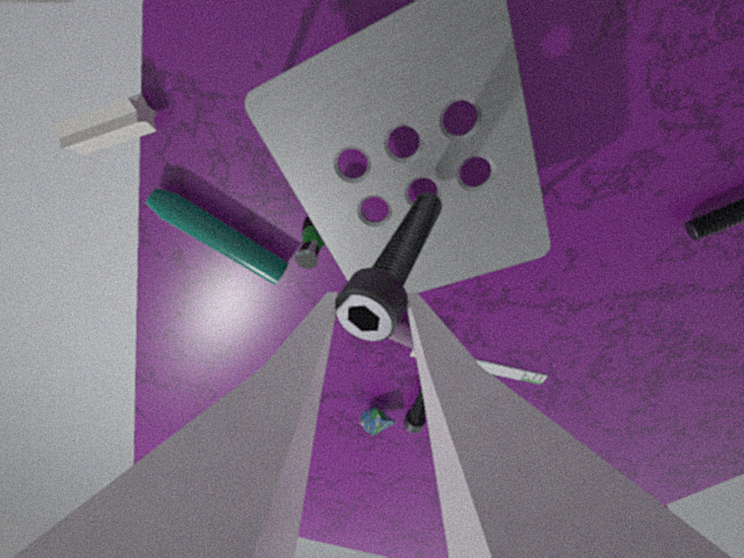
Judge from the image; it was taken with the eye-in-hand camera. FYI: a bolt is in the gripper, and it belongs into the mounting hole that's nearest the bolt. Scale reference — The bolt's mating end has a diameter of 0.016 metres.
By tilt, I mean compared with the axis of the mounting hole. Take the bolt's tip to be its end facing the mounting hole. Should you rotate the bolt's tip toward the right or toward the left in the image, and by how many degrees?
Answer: Toward the left, 17.0°
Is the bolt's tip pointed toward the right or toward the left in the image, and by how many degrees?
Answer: Toward the right, 17.0°
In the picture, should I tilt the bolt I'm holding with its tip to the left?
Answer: Yes
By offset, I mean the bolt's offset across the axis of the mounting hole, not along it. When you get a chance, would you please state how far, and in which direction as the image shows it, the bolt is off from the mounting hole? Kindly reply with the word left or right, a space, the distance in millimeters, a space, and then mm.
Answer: right 2.6 mm
